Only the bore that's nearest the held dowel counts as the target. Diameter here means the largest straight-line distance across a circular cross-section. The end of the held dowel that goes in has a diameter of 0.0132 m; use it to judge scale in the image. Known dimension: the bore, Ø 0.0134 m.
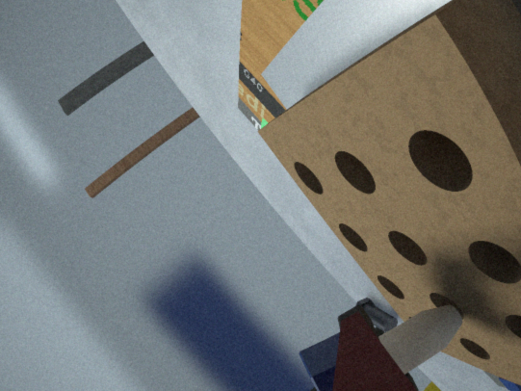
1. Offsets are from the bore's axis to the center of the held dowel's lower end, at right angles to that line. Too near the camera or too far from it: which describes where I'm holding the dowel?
Too near the camera.

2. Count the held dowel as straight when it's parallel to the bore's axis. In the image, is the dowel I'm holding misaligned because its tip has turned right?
Yes

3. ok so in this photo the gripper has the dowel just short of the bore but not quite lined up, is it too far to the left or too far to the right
too far to the right

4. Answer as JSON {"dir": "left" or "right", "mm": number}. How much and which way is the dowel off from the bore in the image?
{"dir": "right", "mm": 3.7}

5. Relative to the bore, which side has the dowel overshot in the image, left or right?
Right

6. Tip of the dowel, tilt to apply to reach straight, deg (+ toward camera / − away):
5.1°
